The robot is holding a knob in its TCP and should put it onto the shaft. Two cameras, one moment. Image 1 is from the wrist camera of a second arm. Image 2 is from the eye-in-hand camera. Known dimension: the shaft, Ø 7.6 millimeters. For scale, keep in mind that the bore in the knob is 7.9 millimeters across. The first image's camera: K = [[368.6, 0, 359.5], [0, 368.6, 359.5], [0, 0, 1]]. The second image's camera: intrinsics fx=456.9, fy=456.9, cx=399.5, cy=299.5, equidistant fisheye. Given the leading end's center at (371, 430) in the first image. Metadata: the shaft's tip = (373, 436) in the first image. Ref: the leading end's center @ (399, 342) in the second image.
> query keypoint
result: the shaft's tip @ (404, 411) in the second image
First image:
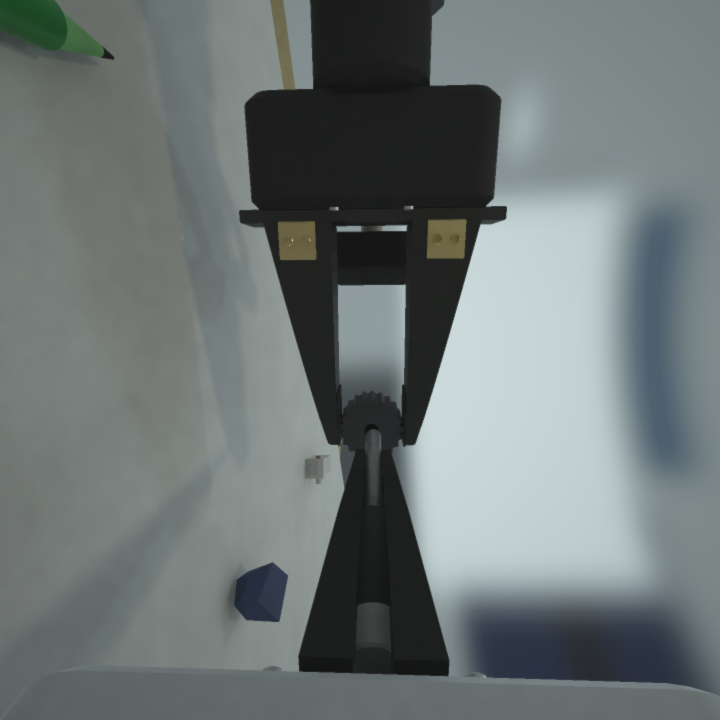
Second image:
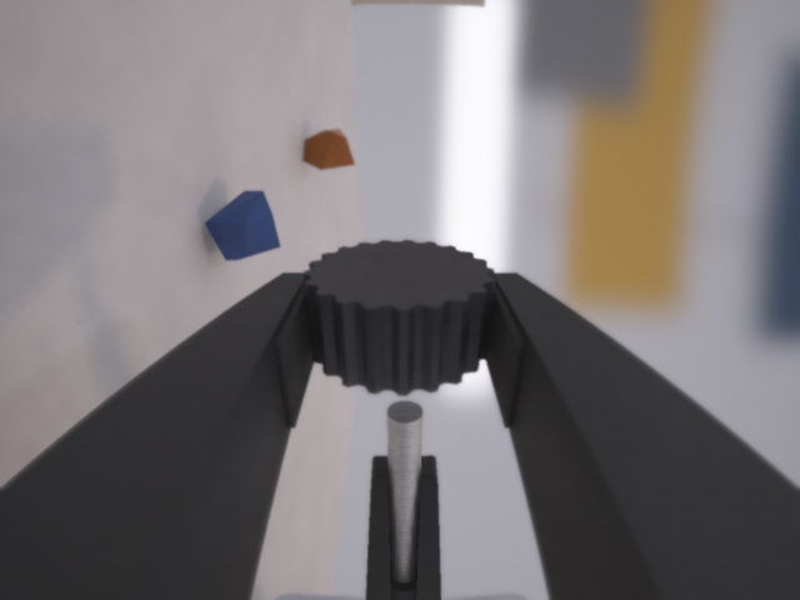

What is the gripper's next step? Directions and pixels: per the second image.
Move the knob 1.2 mm right and 3.7 mm closer to the camera. Then slide it straight on.
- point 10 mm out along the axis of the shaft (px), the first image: (373, 427)
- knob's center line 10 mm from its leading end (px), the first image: (371, 422)
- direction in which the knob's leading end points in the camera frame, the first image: [-0.04, 0.25, -0.97]
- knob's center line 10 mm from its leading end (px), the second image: (399, 297)
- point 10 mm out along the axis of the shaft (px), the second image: (405, 372)
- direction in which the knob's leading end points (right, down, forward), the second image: [0.00, 0.91, 0.42]
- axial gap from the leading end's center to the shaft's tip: 14.6 mm
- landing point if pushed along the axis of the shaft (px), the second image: (399, 400)
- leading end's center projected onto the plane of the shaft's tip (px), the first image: (371, 442)
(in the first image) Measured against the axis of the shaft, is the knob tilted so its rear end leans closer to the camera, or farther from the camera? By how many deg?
0°
